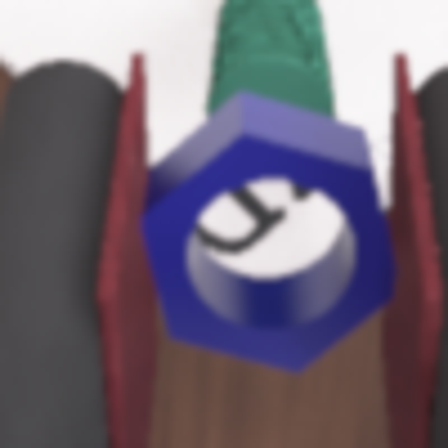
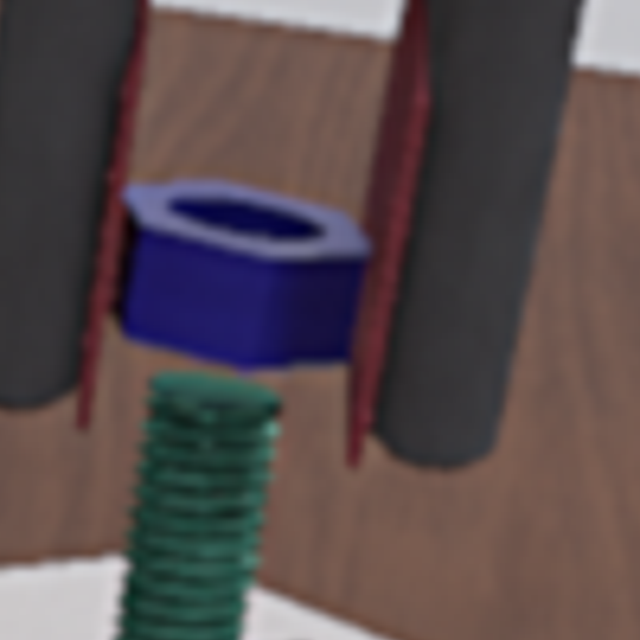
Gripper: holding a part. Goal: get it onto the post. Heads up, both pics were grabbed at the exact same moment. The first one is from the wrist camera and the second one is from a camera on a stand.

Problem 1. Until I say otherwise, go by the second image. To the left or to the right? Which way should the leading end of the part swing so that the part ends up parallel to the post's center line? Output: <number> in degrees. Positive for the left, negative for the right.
-2
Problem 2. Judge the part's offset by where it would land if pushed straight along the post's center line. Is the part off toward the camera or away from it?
toward
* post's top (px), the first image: (270, 118)
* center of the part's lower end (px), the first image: (267, 206)
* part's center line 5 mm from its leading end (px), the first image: (270, 243)
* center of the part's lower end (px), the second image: (222, 336)
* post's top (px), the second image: (215, 387)
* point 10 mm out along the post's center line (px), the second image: (242, 213)
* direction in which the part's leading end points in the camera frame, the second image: [-0.14, 0.94, 0.31]
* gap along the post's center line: 3.8 mm
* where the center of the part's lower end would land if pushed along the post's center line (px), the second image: (212, 404)
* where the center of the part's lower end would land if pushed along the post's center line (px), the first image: (267, 184)
